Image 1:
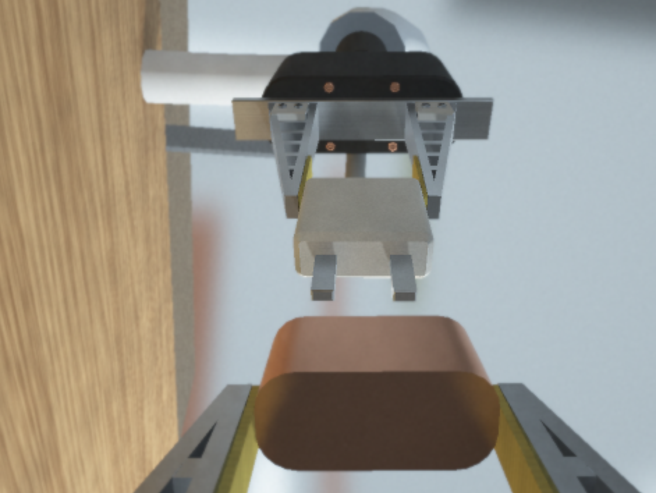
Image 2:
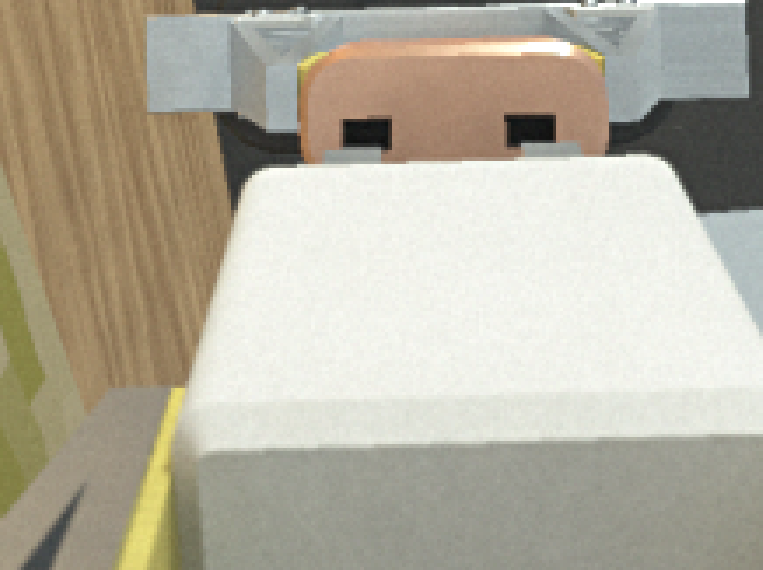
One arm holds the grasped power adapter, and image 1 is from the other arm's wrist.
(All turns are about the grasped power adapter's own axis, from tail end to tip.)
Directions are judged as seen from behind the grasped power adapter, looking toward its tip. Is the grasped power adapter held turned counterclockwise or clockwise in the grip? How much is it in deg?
0°
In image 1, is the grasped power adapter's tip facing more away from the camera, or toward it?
Toward
